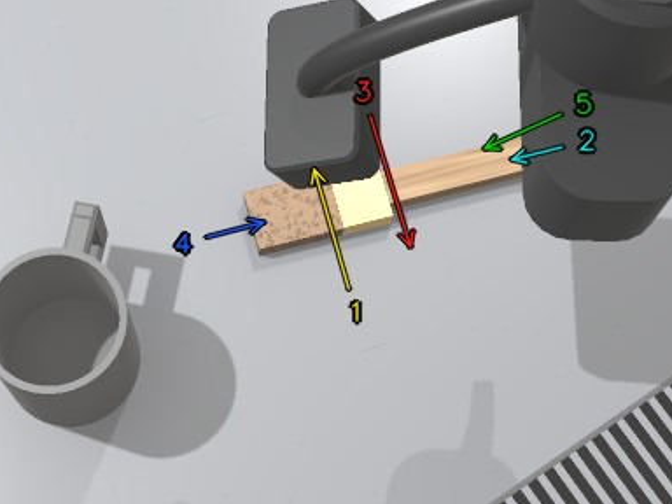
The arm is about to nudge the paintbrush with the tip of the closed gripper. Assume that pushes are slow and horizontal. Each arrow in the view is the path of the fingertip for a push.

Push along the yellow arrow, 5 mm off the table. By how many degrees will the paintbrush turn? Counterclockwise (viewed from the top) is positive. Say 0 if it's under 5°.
-32
